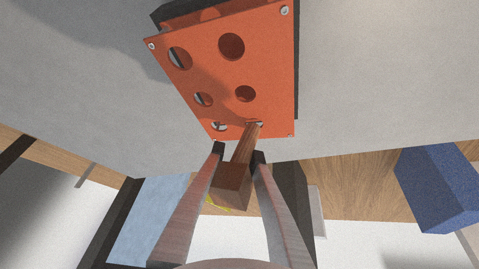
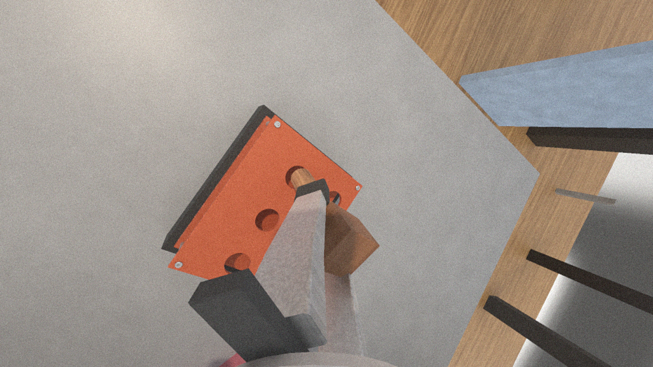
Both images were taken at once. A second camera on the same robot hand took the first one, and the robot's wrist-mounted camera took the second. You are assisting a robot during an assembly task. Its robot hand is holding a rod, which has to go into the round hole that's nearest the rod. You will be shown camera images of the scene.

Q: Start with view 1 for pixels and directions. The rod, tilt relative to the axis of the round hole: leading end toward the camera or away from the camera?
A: Away
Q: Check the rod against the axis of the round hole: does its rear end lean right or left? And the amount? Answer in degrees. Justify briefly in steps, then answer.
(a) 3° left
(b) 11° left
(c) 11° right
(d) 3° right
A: Leading end at [253, 128]
50 mm back along its center line: [241, 158]
If it were straight, that would be at [249, 165]
The difference has a component of 8.9 px left
At about 0.96 px/mm, that's 8.9 / 0.96 = 9.3 mm
Its rear end leans asin(9.3 / 50) = 11° that way, so its leading end points right
Final answer: b
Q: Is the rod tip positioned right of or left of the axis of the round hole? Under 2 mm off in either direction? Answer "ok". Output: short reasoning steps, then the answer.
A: Leading end at [253, 128], round hole at [254, 124]
Gap along the axis ≈ 5.7 mm
Pushed straight in, it lands at [253, 125]
Its miss has a component of 0.3 px left
Scale that way ≈ 0.8 px/mm
Offset = 0.3 / 0.8 = 0.4 mm
Final answer: ok
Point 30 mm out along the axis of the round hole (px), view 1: [252, 144]
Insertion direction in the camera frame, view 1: [0.12, -0.80, 0.58]
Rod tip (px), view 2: [300, 177]
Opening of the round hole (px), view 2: [297, 177]
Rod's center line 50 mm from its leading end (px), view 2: [320, 210]
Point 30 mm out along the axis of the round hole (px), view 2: [309, 185]
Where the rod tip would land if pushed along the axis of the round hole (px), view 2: [298, 176]
